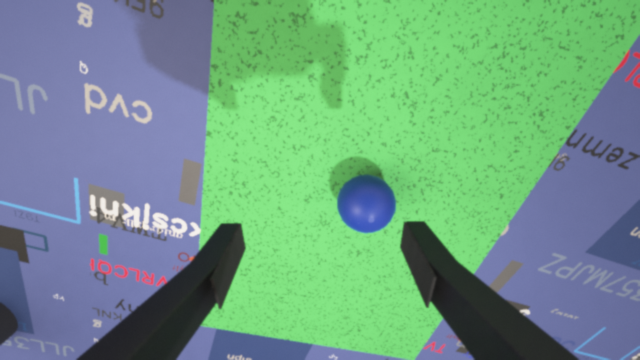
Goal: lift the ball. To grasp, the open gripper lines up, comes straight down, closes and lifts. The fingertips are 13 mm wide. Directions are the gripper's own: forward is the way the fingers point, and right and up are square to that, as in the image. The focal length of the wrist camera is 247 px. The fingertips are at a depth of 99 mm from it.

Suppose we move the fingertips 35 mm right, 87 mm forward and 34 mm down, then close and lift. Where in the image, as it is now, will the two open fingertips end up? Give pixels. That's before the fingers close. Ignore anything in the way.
(326, 201) and (407, 200)

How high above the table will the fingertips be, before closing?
23 mm

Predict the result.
It's held firmly, and lifts cleanly.
